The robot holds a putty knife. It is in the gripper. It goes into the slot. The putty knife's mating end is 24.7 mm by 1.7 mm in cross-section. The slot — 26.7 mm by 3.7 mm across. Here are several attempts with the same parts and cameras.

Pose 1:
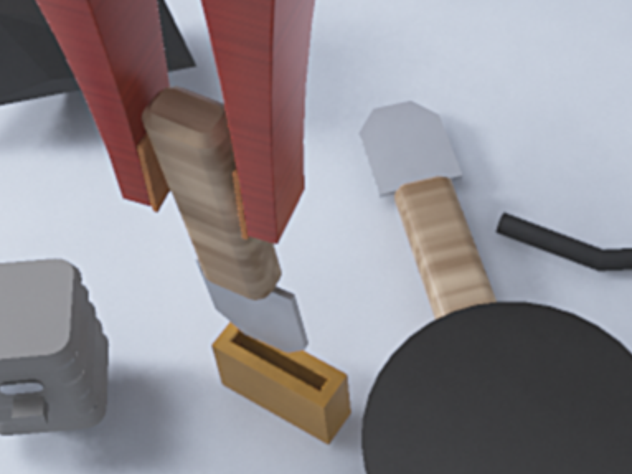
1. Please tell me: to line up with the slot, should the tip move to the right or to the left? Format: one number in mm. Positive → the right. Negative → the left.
1.9
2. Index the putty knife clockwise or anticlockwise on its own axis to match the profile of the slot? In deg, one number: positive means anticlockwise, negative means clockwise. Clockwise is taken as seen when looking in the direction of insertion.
-4.0
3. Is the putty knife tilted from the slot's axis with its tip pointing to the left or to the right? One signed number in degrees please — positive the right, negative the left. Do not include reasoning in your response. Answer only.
3.7
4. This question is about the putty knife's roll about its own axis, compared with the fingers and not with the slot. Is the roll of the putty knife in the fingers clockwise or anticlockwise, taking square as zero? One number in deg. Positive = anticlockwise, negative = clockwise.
-8.4
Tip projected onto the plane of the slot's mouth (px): [271, 362]

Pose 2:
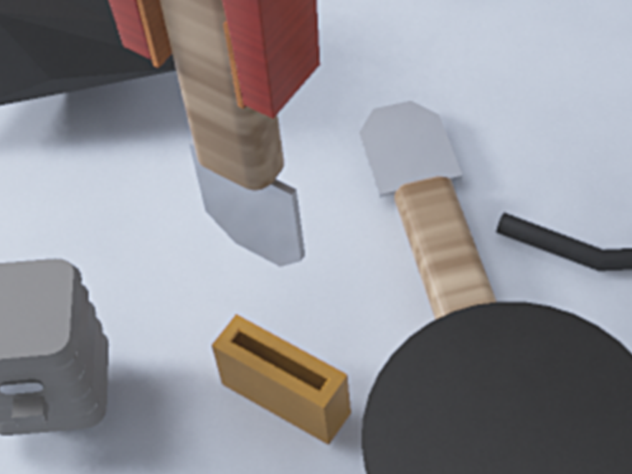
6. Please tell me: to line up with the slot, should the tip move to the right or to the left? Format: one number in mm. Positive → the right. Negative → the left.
0.0
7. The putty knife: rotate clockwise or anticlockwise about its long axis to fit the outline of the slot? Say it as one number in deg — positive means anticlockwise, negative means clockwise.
0.0
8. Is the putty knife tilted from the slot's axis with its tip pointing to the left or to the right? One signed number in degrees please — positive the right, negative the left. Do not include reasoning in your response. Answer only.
0.0
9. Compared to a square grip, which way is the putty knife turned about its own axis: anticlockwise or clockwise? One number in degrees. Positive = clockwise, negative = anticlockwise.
0.0
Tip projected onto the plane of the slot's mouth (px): [278, 359]

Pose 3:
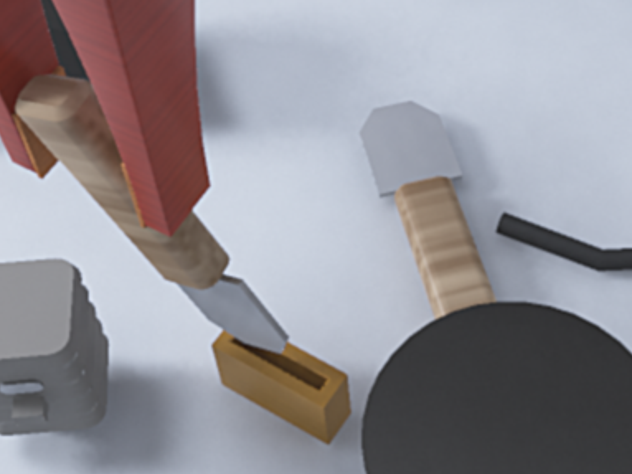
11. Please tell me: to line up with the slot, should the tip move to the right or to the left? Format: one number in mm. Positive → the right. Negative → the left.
3.0
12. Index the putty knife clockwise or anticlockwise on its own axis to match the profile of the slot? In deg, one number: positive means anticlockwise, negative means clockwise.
-2.8
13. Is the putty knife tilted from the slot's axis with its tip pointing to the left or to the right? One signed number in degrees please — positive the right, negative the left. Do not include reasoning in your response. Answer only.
19.3
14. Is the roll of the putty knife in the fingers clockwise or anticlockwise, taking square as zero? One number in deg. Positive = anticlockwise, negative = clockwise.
1.0
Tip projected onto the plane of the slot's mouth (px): [267, 365]

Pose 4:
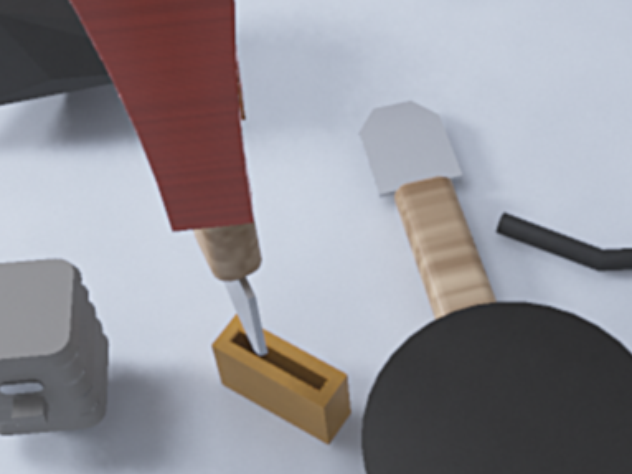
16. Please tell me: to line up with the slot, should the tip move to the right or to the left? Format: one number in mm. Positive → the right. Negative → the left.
6.0
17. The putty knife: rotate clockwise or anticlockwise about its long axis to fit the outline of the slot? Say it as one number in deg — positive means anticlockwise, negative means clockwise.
32.5
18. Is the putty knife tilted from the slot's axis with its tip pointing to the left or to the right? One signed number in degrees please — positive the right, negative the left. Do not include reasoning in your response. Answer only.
0.0
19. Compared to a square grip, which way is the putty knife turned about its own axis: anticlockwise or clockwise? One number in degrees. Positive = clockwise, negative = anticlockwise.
-18.0
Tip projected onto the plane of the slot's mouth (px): [259, 386]

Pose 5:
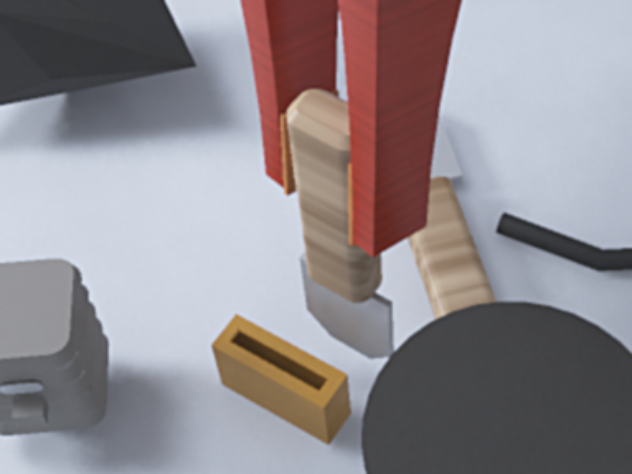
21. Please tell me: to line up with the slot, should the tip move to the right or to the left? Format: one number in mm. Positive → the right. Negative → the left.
-18.2
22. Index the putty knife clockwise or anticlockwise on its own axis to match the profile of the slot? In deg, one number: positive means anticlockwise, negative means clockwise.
1.7
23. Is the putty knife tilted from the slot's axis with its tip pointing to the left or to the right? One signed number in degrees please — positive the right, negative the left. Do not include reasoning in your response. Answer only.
0.0
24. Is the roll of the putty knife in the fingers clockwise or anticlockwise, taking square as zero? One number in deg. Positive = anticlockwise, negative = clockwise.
13.6
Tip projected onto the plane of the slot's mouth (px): [351, 346]

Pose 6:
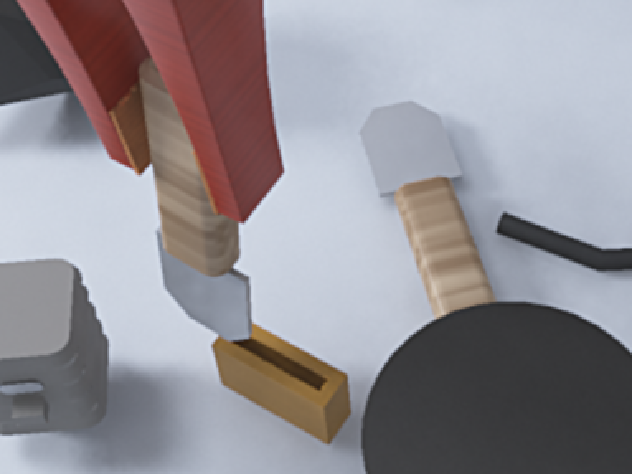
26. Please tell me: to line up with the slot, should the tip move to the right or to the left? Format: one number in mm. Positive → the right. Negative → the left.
14.5
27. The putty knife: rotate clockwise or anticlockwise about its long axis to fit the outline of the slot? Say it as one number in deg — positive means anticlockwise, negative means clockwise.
0.7
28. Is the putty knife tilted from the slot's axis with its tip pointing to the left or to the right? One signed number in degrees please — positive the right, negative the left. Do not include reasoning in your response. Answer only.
-4.9
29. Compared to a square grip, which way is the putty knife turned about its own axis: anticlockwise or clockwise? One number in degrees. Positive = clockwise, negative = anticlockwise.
0.6
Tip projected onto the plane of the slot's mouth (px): [215, 348]

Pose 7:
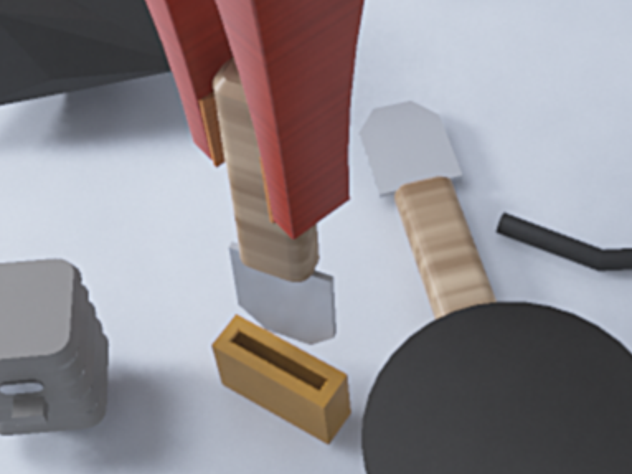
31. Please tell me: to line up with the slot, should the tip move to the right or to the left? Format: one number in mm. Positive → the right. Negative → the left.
-3.4
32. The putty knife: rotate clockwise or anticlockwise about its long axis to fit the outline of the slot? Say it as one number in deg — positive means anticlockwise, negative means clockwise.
-9.8
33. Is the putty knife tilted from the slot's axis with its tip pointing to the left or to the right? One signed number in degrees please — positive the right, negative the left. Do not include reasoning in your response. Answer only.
-1.7
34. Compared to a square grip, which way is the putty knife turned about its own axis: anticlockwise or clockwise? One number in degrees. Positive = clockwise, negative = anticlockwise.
-26.4
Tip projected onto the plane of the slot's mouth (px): [292, 357]

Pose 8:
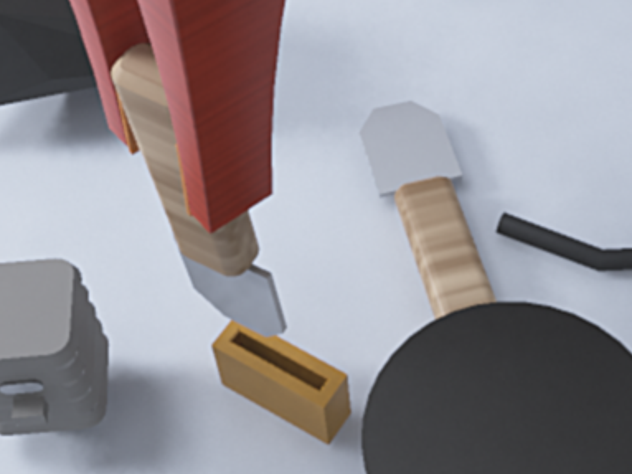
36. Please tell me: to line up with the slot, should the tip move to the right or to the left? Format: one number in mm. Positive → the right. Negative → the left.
6.0
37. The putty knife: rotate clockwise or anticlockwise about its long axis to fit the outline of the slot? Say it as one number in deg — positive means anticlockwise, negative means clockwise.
-1.0
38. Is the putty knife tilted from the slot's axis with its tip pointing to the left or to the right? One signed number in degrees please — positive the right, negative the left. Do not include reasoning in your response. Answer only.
3.2
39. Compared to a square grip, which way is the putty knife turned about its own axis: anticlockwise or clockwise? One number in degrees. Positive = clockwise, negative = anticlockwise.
-18.2
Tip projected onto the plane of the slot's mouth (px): [256, 370]
